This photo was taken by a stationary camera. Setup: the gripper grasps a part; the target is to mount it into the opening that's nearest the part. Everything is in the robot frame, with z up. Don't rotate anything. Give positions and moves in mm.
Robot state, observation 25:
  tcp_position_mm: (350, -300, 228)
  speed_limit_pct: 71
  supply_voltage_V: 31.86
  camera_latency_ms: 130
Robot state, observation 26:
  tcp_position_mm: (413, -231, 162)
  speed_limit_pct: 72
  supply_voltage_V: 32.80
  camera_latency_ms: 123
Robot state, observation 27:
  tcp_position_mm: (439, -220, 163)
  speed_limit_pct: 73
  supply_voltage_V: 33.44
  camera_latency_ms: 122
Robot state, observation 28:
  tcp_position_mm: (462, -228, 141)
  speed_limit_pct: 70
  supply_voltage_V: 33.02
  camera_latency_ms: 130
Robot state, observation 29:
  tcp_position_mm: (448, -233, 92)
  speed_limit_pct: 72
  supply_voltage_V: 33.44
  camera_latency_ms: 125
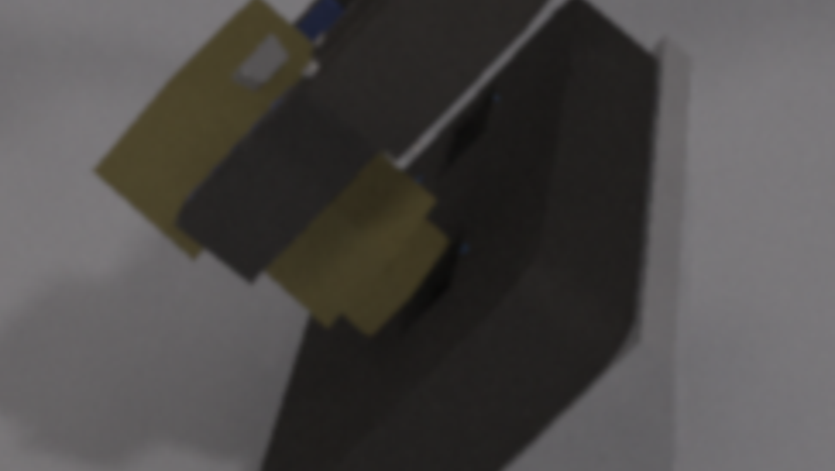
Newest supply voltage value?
33.44 V
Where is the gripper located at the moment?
(448, -233, 92)
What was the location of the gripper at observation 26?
(413, -231, 162)
